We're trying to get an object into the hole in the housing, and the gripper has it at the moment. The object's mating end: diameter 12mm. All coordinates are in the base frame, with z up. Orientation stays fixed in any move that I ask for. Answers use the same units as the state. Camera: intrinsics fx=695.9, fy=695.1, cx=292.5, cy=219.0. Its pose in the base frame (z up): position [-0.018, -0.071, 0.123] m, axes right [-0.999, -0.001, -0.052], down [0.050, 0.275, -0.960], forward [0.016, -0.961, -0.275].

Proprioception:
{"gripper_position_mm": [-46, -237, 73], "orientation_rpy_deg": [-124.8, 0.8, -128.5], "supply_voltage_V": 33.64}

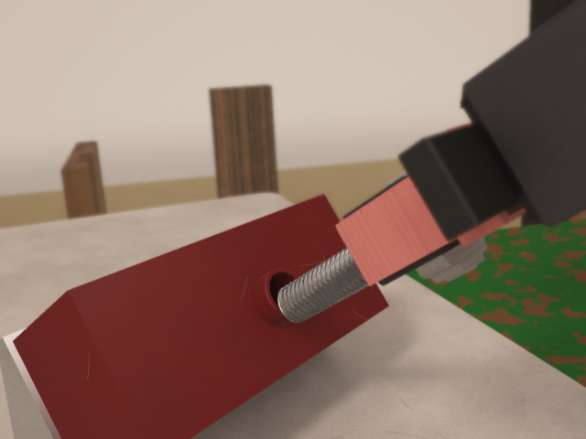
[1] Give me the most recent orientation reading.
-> [-124.8, 0.8, -128.5]
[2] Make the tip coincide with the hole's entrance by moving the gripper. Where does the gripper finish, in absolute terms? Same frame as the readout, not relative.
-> [-45, -241, 75]
